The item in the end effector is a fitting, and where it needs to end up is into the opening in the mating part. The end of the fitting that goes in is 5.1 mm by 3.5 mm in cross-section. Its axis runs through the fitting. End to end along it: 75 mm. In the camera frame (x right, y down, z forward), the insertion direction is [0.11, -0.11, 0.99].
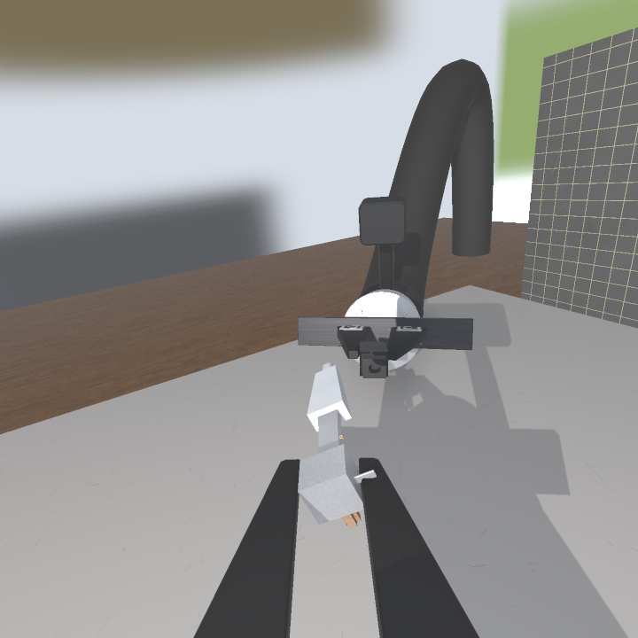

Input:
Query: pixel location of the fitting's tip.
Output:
(327, 366)

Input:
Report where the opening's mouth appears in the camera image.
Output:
(374, 368)

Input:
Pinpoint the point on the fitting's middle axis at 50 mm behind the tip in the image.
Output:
(330, 438)

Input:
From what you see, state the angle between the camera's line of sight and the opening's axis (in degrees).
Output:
14 degrees

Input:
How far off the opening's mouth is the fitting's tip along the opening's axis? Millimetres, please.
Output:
Unclear when looking along the axis: probably 0 to 8 mm. A side view would help.

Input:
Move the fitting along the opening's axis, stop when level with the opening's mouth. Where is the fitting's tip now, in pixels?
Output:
(328, 364)

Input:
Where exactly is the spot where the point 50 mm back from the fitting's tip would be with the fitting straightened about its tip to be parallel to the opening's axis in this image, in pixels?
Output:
(314, 403)

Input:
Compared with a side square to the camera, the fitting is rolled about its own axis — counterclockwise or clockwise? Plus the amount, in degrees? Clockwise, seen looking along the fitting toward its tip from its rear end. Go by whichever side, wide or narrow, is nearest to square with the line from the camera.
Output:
counterclockwise, 23 degrees

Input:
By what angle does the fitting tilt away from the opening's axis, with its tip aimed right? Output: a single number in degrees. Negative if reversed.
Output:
-6

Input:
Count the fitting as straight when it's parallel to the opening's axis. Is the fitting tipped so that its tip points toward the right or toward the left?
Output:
Its tip points toward the left.

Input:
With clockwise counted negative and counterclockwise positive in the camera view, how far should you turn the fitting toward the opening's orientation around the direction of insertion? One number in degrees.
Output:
-24°

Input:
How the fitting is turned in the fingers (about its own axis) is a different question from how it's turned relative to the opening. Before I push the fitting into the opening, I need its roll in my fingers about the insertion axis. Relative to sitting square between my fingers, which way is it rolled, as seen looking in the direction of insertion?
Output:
Counterclockwise

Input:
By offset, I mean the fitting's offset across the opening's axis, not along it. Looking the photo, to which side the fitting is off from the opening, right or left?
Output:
Left

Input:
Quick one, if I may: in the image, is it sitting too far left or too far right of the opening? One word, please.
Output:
left

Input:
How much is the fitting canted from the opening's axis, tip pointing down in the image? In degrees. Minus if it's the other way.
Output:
-15
